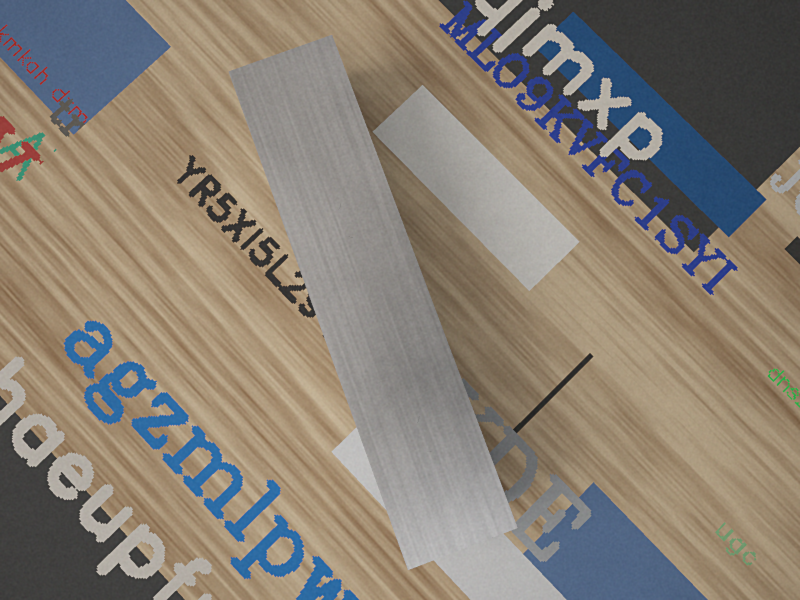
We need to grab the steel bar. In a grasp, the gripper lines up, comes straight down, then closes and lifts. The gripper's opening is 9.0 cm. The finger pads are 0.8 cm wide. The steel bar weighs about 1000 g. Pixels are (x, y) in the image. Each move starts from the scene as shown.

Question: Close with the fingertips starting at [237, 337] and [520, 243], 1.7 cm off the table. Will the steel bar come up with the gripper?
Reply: Yes

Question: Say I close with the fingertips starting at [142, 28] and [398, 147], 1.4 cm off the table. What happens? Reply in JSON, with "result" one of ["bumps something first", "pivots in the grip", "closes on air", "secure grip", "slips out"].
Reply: {"result": "slips out"}

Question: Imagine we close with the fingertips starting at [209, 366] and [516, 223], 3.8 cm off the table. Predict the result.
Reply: The fingers miss it, and close on air.

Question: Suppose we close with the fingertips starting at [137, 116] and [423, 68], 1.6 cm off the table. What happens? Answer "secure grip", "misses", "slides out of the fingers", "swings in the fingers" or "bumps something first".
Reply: swings in the fingers

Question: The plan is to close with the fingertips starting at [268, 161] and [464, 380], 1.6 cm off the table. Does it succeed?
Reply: No

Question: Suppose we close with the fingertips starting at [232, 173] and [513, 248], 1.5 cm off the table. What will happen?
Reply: It swings in the fingers, since they grip too far from its center of mass.
